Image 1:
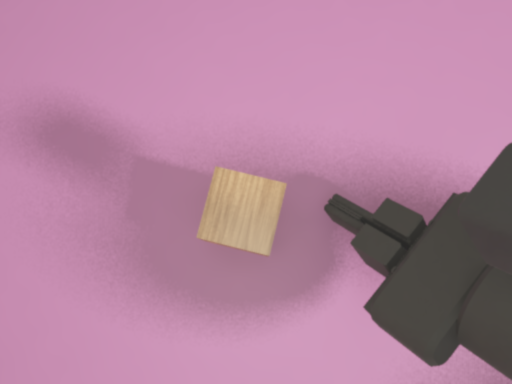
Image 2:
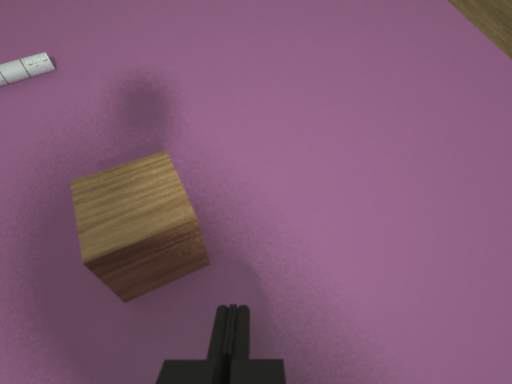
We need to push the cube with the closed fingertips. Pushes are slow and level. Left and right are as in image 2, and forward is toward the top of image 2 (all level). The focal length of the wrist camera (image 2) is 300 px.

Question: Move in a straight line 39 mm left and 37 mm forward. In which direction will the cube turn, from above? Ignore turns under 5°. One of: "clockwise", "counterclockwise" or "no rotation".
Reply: no rotation

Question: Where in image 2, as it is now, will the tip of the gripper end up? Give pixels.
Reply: [160, 248]

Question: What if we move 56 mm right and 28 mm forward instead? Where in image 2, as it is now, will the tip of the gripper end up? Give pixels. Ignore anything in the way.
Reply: [349, 264]

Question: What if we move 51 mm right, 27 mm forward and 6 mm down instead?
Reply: [337, 271]

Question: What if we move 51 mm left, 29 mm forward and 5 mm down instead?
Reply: [136, 266]
